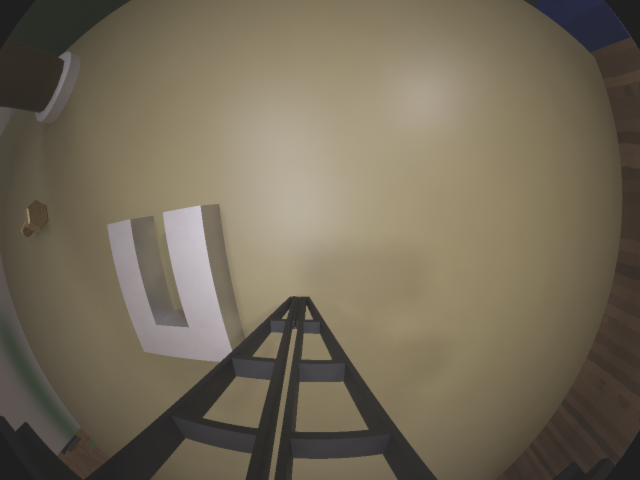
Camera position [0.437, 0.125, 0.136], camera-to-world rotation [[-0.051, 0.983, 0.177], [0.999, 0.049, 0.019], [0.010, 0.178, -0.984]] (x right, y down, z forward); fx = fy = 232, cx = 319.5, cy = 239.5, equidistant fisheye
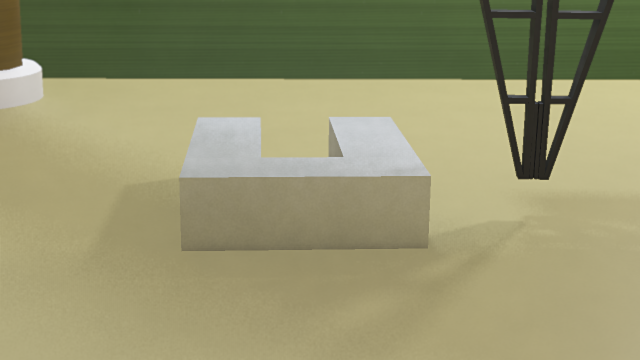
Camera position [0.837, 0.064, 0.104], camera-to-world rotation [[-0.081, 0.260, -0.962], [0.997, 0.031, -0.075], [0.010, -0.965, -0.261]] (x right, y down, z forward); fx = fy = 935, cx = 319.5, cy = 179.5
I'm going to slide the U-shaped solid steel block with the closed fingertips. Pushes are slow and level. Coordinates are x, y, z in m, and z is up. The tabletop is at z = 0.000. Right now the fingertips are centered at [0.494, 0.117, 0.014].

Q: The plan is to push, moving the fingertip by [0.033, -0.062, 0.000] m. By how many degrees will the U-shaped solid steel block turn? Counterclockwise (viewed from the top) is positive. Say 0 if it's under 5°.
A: -19

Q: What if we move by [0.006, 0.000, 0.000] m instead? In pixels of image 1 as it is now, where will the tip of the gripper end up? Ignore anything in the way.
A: [299, 309]

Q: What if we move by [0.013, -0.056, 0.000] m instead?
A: [212, 310]

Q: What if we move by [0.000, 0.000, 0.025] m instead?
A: [296, 321]
